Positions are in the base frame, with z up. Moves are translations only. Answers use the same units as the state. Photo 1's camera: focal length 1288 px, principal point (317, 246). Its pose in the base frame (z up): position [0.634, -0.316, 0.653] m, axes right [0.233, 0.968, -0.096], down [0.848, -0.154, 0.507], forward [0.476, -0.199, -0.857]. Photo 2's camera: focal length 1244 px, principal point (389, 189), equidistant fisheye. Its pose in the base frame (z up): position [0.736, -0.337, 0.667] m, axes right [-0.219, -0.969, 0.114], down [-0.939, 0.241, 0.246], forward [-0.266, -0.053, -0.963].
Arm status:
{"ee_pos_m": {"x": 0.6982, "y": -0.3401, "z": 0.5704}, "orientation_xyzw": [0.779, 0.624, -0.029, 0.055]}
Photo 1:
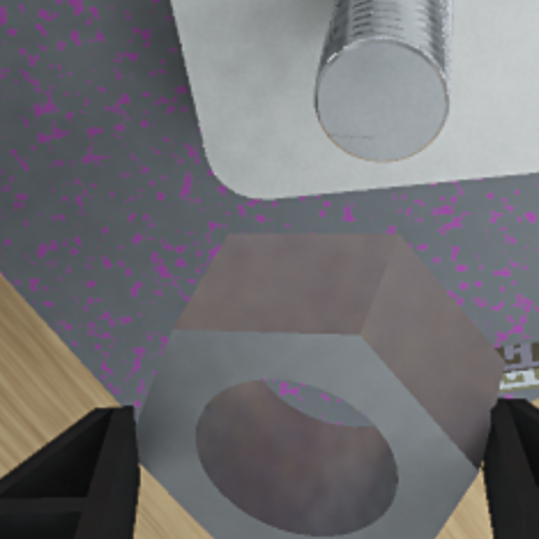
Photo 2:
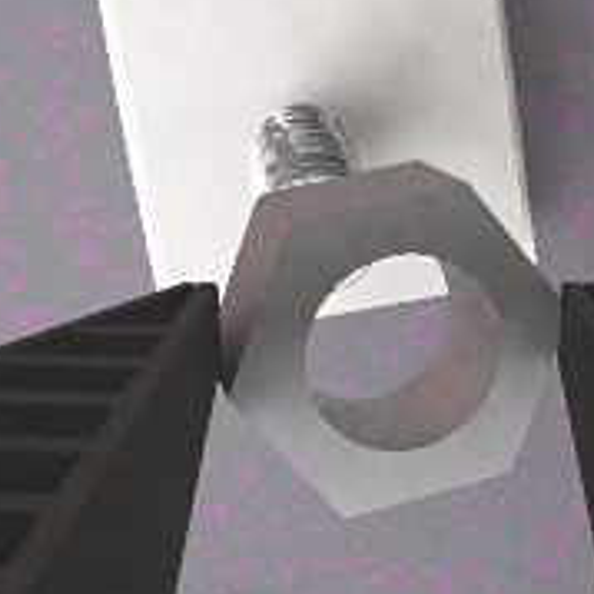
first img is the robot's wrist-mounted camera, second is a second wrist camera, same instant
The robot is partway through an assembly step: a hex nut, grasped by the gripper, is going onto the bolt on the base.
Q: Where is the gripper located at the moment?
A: {"x": 0.6982, "y": -0.3401, "z": 0.5704}
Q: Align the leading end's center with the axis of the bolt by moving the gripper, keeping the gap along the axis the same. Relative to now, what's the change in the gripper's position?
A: {"x": -0.0047, "y": 0.0025, "z": 0.0000}
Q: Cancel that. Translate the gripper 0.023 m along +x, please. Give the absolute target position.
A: {"x": 0.7212, "y": -0.3401, "z": 0.5704}
